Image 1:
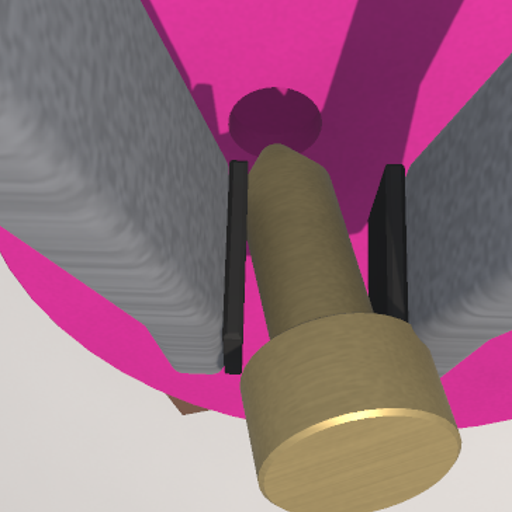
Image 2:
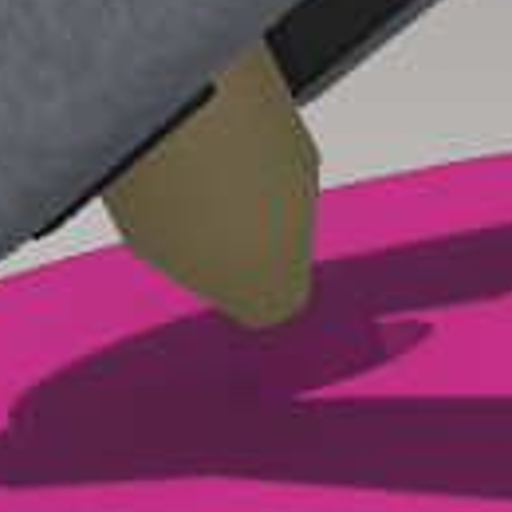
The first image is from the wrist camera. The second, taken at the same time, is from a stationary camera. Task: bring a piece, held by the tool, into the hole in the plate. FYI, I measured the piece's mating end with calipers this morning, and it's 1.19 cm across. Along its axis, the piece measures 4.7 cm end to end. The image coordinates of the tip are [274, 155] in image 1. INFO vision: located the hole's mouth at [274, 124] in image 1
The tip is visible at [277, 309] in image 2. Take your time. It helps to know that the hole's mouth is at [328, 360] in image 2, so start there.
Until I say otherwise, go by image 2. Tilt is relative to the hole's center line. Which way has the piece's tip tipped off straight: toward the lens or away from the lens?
Away from the lens, by 8°.

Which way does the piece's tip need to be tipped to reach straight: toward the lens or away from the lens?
Toward the lens, by 8°.

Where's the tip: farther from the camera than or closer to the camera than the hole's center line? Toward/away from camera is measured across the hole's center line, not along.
Farther

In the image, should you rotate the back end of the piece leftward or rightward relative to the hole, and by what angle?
Rightward, 8°

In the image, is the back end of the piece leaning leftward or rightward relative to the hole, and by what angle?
Leftward, 8°

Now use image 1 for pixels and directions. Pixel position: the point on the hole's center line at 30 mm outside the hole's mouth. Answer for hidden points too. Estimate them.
[272, 301]

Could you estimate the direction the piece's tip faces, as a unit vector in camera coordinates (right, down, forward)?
[-0.12, -0.75, 0.65]

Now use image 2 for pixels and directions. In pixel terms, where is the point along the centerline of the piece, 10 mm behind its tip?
[200, 155]

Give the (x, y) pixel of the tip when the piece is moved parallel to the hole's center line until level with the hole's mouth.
[295, 364]

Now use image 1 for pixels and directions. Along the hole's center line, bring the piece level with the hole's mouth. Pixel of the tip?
[274, 138]

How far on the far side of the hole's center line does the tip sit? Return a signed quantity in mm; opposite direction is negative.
2.4

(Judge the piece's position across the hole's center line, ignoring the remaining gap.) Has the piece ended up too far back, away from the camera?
Yes
